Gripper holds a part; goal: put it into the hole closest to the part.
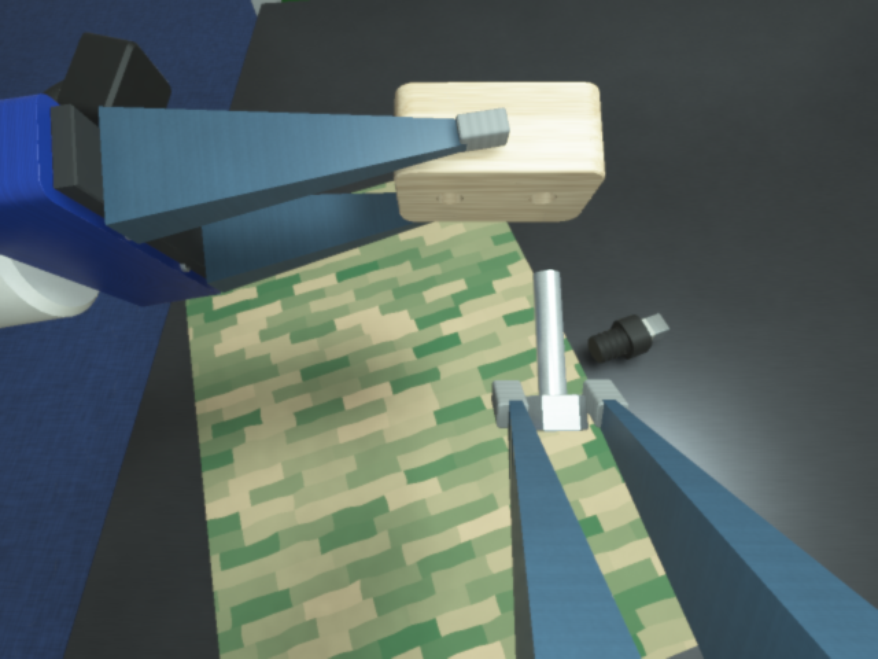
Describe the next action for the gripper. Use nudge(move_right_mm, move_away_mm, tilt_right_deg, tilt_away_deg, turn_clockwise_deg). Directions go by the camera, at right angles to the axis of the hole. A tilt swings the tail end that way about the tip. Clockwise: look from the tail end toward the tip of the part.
nudge(0.1, 6.2, -1, 1, 0)
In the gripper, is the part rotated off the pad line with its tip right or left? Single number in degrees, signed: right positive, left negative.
0
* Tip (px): [546, 274]
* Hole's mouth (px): [542, 198]
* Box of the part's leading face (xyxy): [532, 270, 559, 278]
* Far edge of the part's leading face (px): [546, 278]
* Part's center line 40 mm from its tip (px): [552, 398]
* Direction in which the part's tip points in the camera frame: [-0.01, -0.98, 0.18]
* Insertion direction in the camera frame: [-0.01, -0.99, 0.17]
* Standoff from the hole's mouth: 29 mm
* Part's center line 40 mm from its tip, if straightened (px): [551, 398]
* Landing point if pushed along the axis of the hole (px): [542, 190]
